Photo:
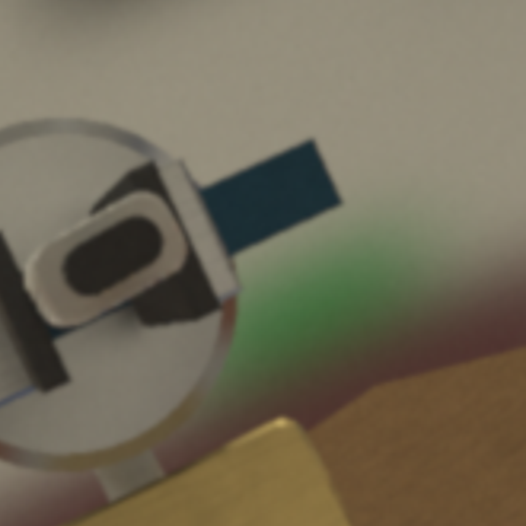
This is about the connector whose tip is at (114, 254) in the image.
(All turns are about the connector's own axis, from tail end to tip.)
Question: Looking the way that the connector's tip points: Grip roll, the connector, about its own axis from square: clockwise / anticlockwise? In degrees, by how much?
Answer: 4° clockwise
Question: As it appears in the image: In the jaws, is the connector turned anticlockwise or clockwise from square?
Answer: Anticlockwise
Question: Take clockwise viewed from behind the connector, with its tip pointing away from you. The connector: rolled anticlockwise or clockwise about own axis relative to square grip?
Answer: Clockwise
